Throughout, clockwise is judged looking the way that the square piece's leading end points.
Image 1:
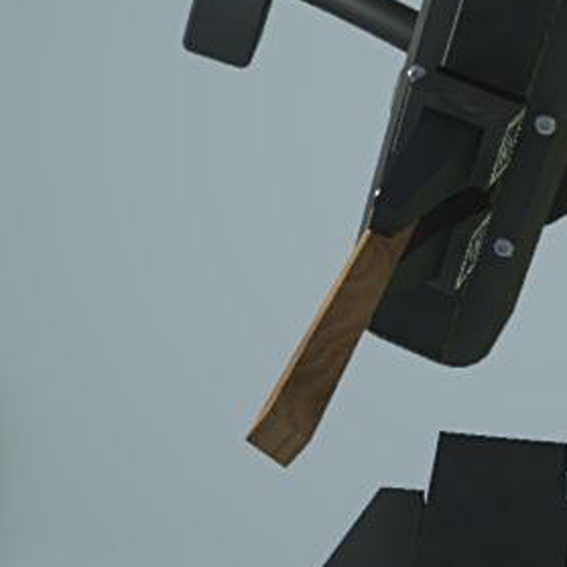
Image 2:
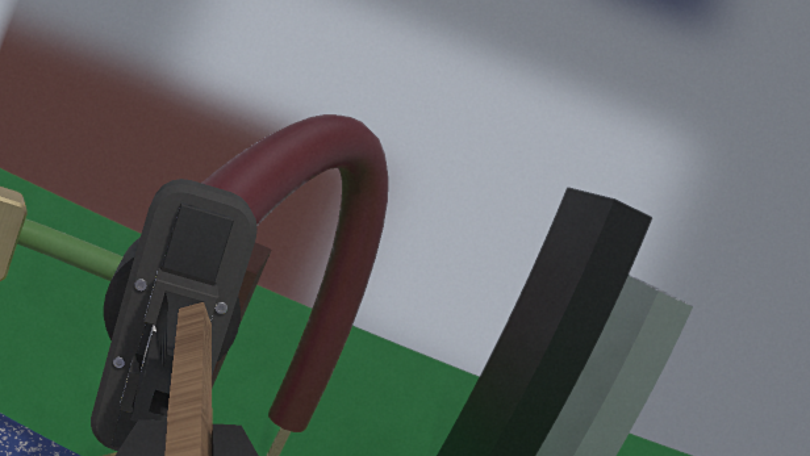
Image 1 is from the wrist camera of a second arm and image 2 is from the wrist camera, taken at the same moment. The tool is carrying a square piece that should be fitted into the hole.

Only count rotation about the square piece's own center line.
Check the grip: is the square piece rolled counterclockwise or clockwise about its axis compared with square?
Counterclockwise
